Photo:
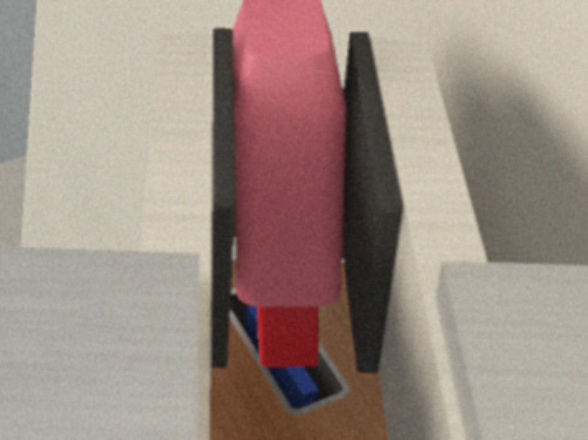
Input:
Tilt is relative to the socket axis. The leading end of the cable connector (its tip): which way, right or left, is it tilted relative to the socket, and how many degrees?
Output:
Right, 5°

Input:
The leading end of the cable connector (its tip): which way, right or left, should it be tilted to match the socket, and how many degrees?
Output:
Left, 5°

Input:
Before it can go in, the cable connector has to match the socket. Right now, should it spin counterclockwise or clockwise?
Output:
counterclockwise

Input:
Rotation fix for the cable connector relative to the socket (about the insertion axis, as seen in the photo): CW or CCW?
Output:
CCW

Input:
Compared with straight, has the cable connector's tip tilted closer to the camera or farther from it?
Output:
Closer to the camera.

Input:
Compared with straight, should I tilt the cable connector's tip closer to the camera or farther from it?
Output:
Farther from the camera.

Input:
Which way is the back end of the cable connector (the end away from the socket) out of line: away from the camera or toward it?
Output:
Away from the camera
